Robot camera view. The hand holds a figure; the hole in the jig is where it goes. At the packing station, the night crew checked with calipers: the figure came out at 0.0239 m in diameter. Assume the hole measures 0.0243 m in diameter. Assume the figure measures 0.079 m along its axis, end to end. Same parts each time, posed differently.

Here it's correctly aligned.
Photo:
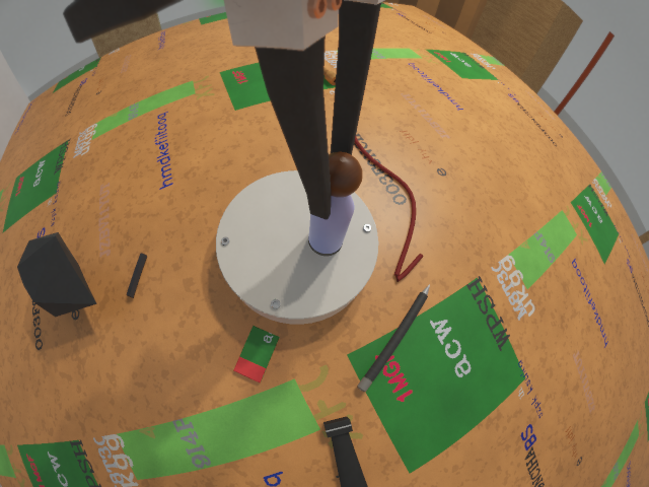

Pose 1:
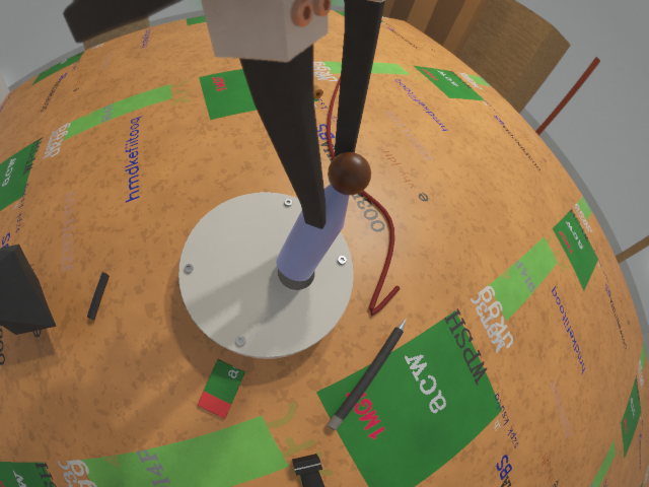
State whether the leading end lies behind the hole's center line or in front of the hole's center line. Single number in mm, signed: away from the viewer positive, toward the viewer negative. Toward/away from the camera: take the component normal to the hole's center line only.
0.1
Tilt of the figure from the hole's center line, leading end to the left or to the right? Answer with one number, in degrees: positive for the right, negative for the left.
-12
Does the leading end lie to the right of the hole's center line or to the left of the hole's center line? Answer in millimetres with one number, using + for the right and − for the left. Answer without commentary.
-2.4
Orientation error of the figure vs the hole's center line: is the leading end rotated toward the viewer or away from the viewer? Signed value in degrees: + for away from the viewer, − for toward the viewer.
-27

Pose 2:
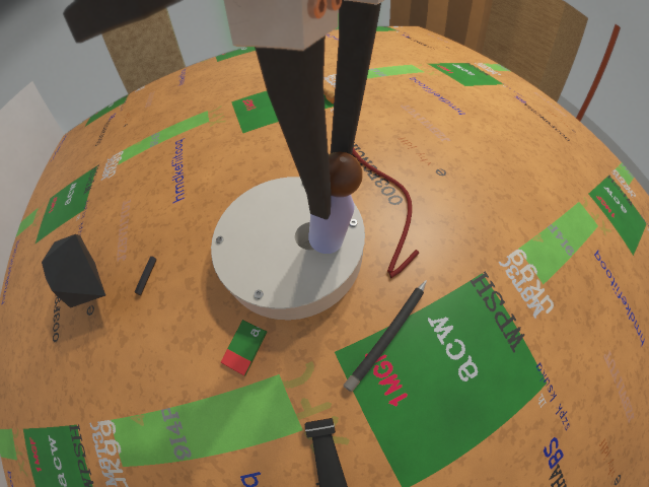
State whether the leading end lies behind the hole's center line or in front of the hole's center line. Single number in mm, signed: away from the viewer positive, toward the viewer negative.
-7.2
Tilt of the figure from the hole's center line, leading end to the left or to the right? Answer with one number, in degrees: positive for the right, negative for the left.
-7
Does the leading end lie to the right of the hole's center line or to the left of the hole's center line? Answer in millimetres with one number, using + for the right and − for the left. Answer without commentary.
9.9
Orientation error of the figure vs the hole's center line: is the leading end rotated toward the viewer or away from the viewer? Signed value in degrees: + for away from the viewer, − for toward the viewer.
8

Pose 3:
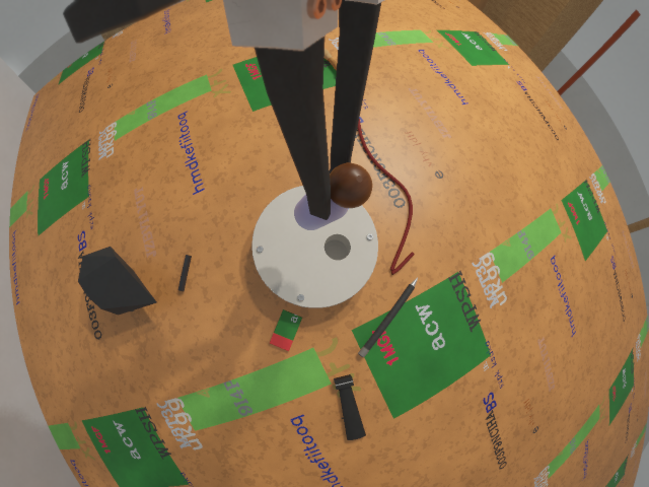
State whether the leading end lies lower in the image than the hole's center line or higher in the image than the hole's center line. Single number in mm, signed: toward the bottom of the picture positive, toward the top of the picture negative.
-11.4
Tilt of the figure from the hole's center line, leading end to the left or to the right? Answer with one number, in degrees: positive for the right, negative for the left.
-15
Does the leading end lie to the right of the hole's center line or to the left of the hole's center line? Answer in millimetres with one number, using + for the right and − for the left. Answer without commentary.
-25.3
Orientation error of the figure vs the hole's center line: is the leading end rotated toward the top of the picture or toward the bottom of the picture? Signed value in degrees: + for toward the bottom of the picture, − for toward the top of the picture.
-7

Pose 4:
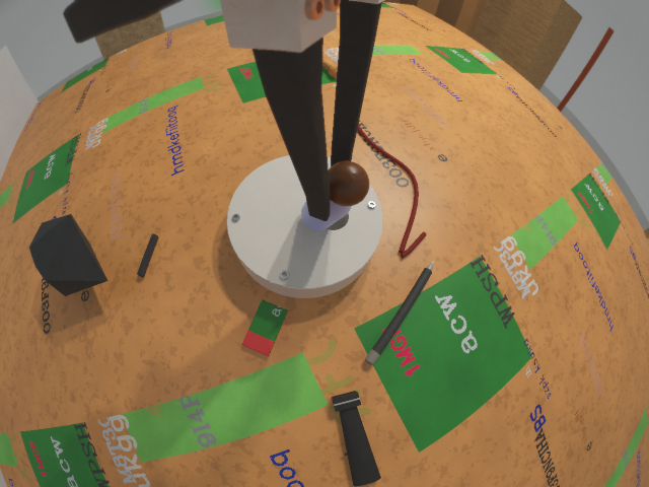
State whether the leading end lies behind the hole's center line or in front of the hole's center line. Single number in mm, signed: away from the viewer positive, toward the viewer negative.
-3.3
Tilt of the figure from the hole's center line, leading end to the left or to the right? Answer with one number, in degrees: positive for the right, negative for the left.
-11
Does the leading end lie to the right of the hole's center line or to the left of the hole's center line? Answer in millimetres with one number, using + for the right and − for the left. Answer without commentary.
-10.4
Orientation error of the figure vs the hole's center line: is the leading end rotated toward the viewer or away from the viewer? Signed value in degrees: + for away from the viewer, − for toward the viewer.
18

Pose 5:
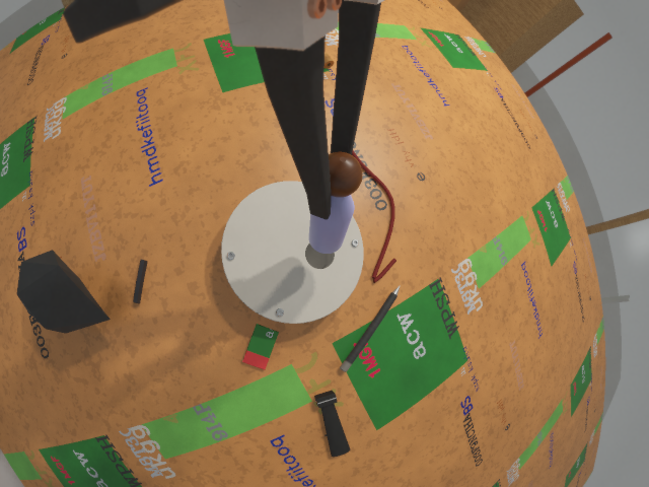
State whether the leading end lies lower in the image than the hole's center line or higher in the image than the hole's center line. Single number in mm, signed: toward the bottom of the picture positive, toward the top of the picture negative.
-6.1
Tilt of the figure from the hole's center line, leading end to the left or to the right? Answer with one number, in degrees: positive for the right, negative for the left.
10
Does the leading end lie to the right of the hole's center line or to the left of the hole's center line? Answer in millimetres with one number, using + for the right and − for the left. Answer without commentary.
-4.3
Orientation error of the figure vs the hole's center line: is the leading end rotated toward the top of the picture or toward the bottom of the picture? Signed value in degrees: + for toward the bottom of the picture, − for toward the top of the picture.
14

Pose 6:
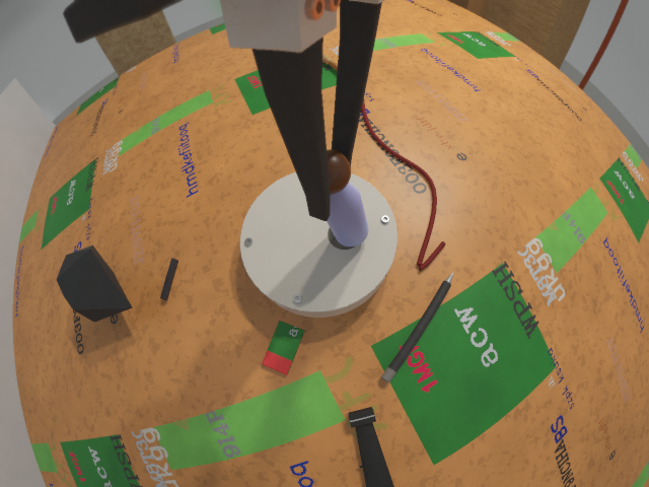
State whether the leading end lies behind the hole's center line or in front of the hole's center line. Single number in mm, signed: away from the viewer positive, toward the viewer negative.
-0.5
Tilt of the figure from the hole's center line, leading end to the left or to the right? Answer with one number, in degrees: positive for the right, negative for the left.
10
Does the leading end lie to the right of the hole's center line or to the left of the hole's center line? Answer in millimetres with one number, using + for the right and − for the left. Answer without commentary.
4.8
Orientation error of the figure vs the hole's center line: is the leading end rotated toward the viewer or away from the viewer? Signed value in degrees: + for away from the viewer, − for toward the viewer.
2

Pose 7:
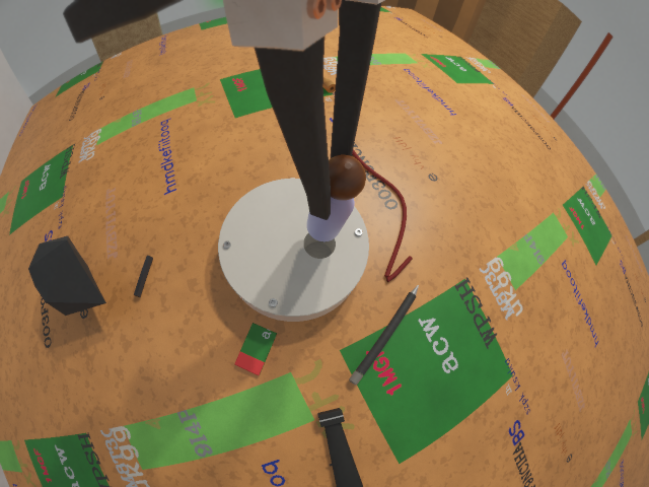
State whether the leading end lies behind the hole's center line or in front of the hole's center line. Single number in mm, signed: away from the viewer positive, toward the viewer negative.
5.7
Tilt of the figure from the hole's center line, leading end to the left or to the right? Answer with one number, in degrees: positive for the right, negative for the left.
-4
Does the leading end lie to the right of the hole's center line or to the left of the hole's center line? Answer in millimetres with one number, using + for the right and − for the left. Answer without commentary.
0.5
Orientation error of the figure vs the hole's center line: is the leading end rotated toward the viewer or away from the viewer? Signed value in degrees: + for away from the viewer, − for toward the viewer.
9
